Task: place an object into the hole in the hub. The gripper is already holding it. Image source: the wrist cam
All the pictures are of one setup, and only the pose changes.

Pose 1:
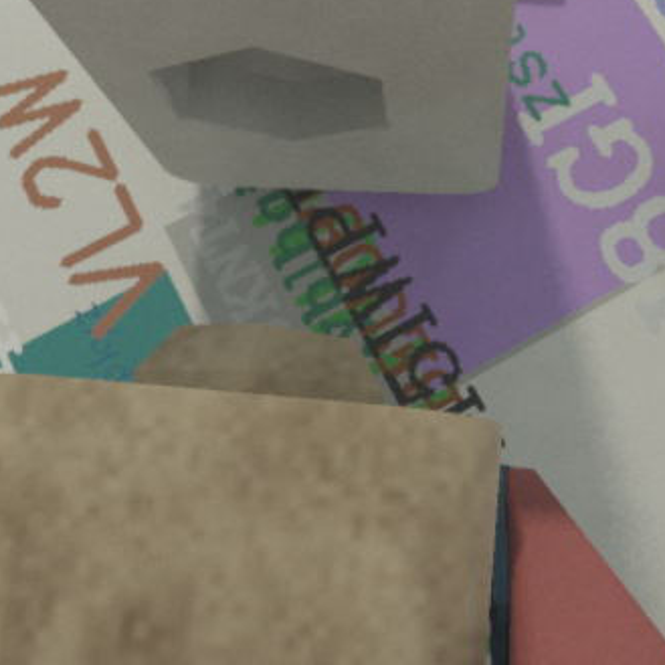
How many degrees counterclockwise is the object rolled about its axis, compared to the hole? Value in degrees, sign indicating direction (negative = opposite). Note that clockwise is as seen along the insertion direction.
-2

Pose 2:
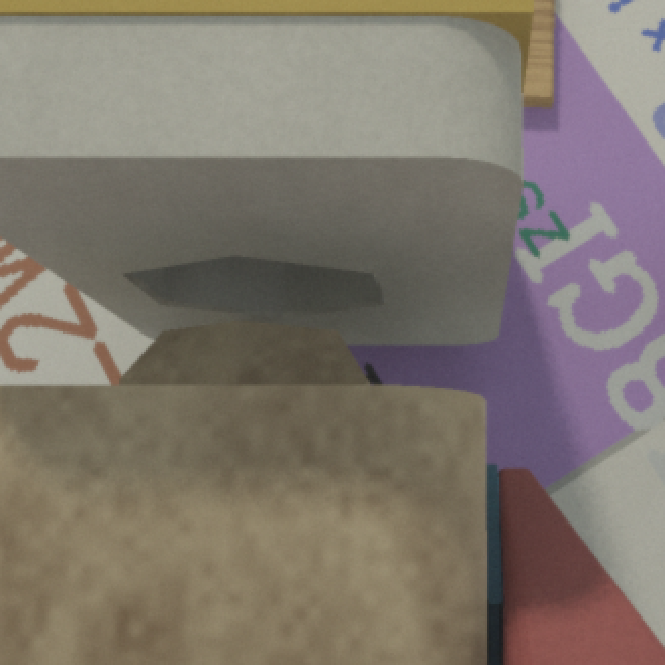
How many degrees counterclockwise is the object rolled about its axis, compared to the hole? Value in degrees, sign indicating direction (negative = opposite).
0

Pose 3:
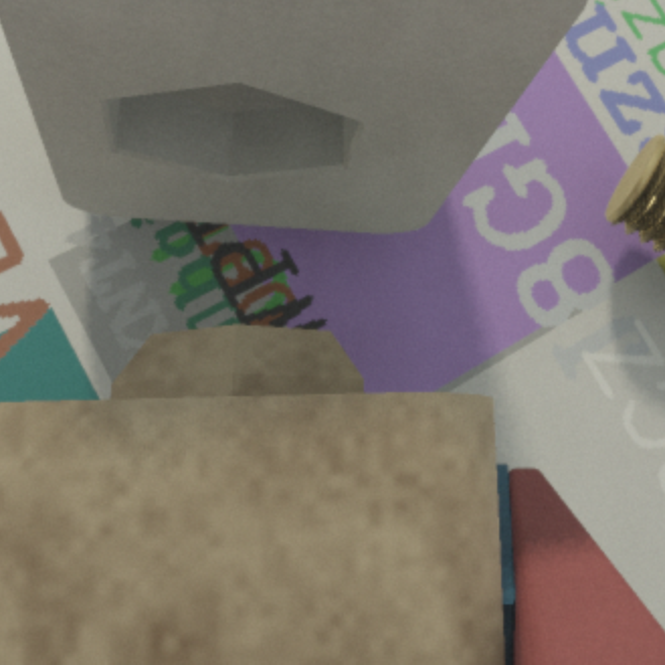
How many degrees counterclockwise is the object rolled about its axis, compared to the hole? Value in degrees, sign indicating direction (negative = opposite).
+7

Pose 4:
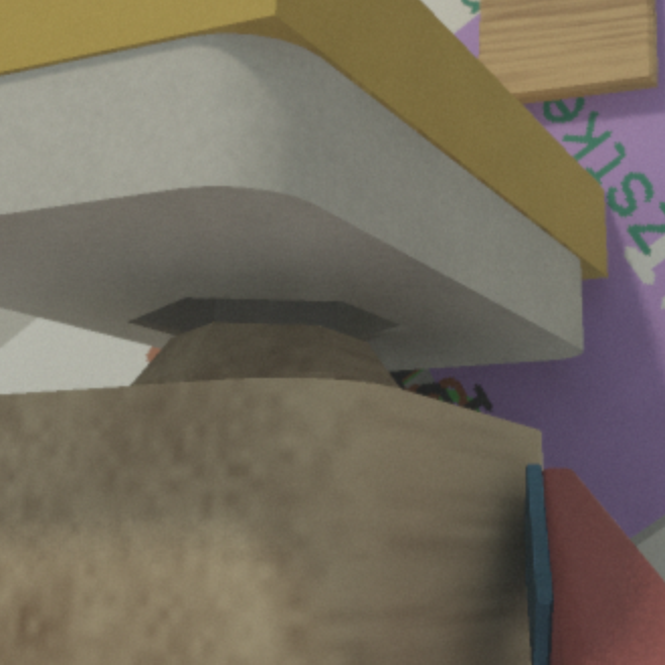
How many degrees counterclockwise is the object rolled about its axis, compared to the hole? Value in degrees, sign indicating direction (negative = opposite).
0

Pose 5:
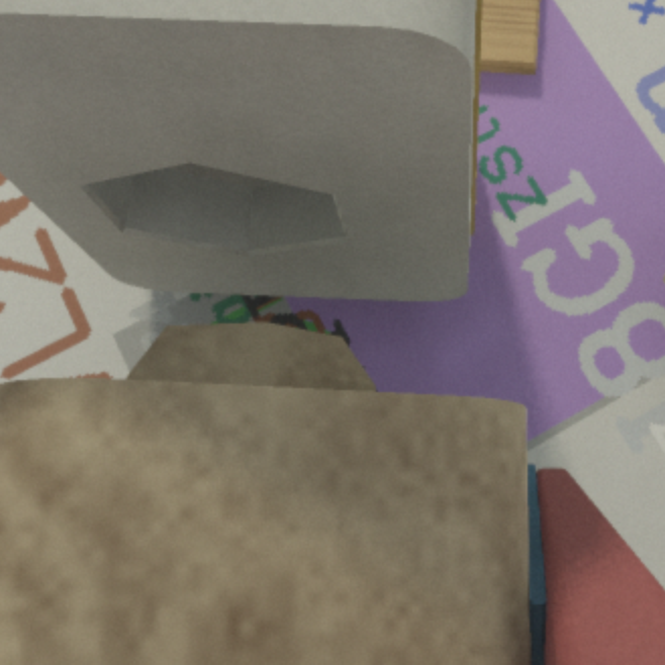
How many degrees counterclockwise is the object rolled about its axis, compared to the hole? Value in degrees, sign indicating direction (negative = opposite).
-20

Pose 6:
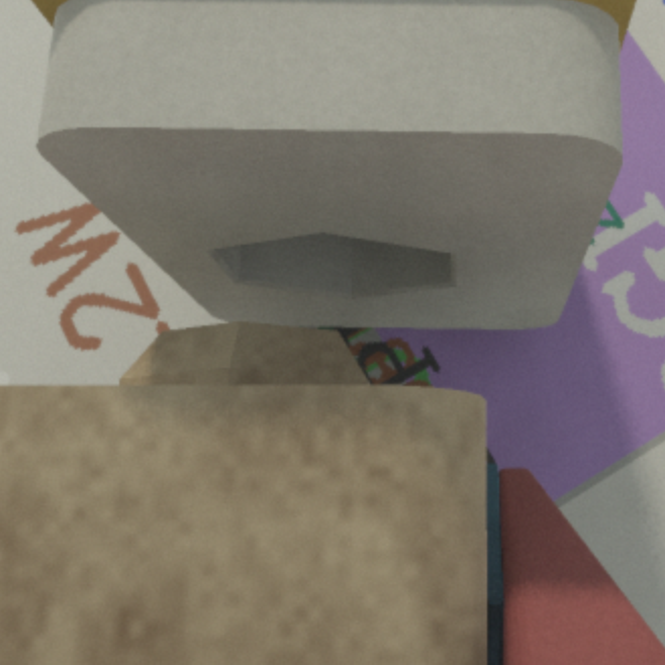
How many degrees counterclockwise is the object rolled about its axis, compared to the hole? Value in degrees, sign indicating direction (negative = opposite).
0

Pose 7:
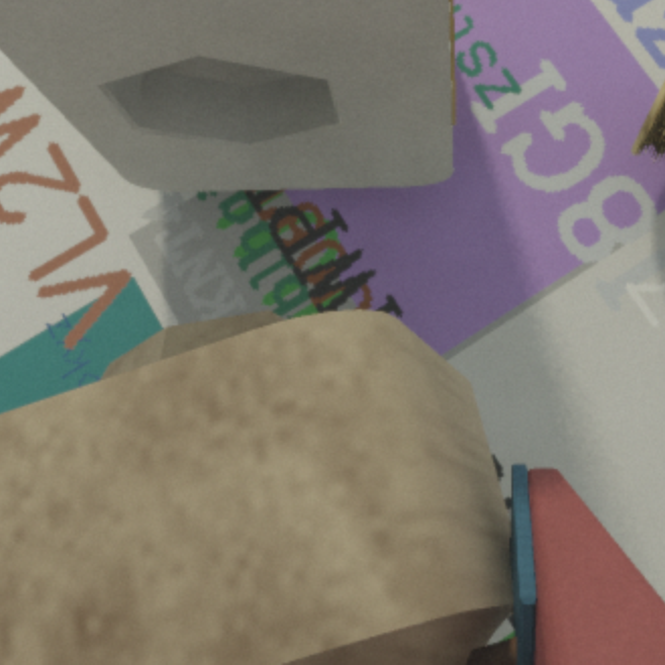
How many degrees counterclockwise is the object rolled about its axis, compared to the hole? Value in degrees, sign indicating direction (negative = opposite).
+11

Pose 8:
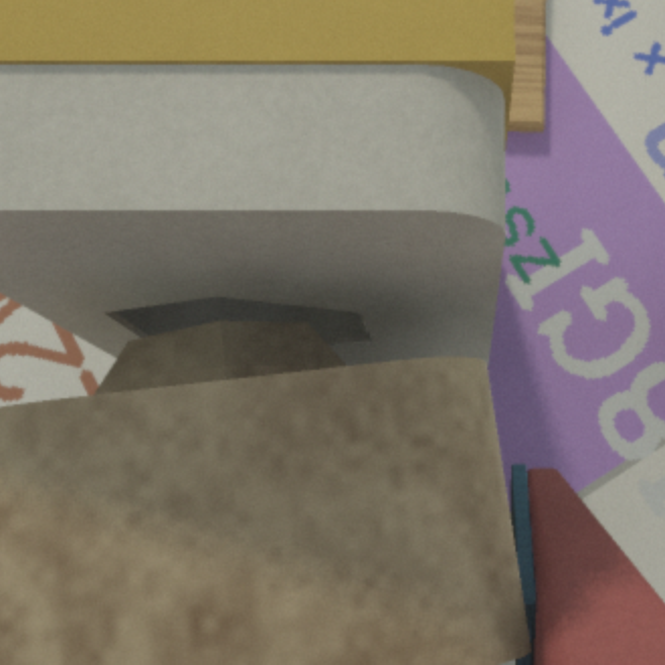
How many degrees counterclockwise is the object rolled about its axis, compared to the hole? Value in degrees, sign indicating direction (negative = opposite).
-12
